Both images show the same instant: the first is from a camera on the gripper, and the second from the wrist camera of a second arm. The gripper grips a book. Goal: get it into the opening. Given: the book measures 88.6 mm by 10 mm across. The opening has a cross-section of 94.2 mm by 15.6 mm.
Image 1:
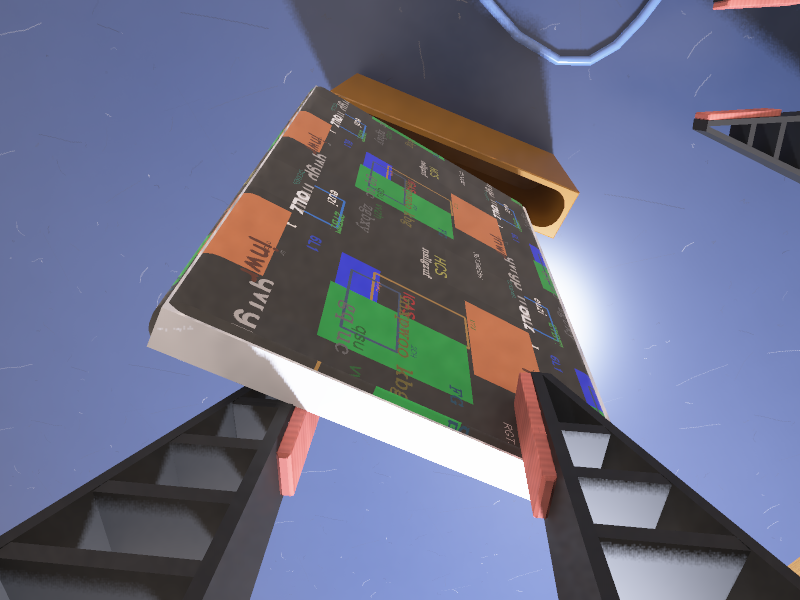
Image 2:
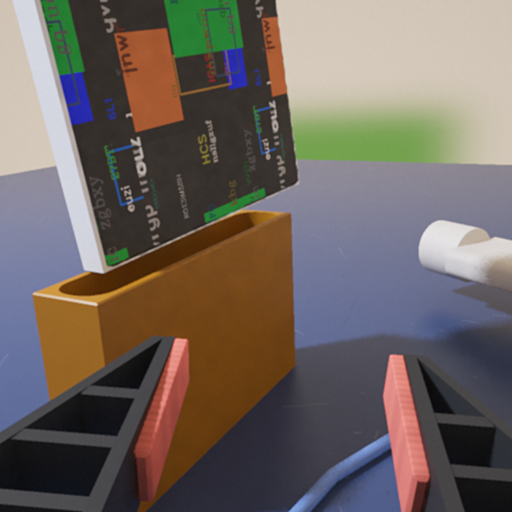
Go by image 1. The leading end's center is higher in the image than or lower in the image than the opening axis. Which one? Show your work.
Leading end at [420, 158], opening at [447, 168]
Gap along the axis ≈ 5.2 mm
Pushed straight in, it lands at [420, 155]
Its miss has a component of 12.7 px toward the top of the picture
Scale that way ≈ 2.7 px/mm
Offset = 12.7 / 2.7 = 4.7 mm
=> Higher
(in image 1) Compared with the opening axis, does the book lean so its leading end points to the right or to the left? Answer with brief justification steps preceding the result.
Leading end at [420, 158]
50 mm back along its center line: [420, 220]
If it were straight, that would be at [409, 203]
The difference has a component of 11.1 px to the right
At about 3.56 px/mm, that's 11.1 / 3.56 = 3.1 mm
Its rear end leans asin(3.1 / 50) = 4° that way, so its leading end points to the left
=> Left
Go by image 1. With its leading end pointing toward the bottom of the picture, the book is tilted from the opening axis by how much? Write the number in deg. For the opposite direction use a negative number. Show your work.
Leading end at [420, 158]
50 mm back along its center line: [420, 220]
If it were straight, that would be at [409, 203]
The difference has a component of 16.6 px toward the bottom of the picture
At about 3.41 px/mm, that's 16.6 / 3.41 = 4.9 mm
Its rear end leans asin(4.9 / 50) = 6° that way, so its leading end points toward the top of the picture
=> -6
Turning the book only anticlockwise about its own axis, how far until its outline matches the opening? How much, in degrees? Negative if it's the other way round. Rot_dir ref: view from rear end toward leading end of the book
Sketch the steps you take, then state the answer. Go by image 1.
Across its leading end, its midline runs from [311, 95] to [516, 214]
Matched to the opening, that would run from [304, 115] to [527, 198]
So it's rolled about 10° clockwise
=> +10
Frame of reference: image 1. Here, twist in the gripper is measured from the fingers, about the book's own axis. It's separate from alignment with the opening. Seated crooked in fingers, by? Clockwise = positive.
+28°
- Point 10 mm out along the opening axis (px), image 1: [446, 176]
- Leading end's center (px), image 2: [209, 219]
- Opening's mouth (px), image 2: [188, 244]
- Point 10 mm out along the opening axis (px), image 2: [185, 210]
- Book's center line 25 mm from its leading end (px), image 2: [194, 137]
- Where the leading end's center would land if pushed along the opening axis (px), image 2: [211, 236]
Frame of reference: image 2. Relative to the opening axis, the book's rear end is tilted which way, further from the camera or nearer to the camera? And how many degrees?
2 degrees nearer
